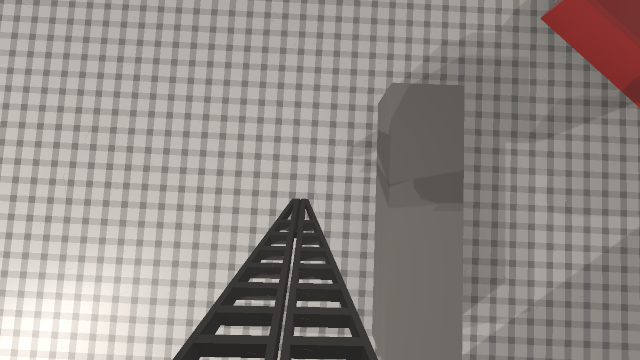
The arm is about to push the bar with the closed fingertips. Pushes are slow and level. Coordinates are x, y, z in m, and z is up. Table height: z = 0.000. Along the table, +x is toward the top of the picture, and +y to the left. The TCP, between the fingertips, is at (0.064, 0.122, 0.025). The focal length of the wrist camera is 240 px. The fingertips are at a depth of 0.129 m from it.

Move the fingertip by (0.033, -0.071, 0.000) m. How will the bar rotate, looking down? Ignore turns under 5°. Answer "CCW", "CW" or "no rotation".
CW

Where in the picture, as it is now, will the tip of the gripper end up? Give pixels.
(429, 141)
